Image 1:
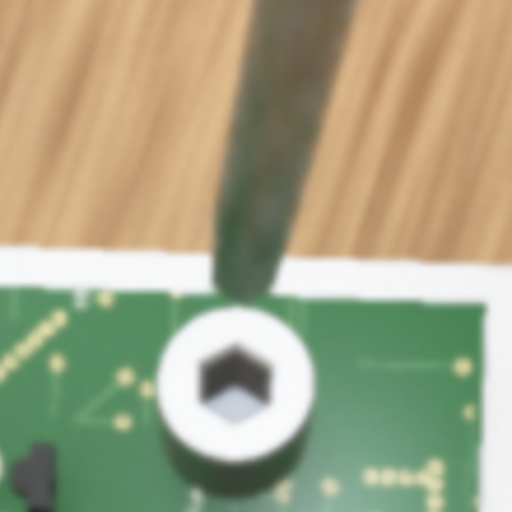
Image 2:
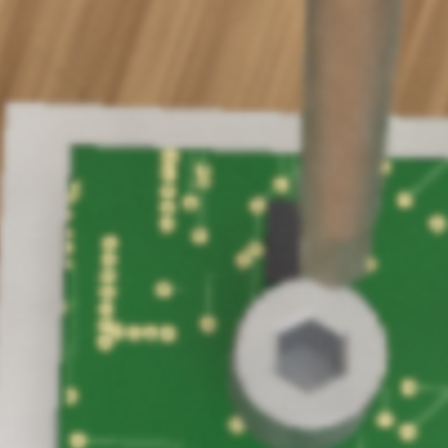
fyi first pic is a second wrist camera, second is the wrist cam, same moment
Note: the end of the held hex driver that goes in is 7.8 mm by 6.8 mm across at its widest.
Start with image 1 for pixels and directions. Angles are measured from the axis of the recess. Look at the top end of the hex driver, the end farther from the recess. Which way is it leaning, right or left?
Right
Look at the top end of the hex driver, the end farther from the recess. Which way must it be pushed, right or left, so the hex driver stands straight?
Left
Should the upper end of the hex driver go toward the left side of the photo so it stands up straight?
Yes
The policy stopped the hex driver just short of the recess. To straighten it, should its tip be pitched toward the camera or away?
Its tip should be pitched toward the camera.
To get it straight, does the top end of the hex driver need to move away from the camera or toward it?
Away
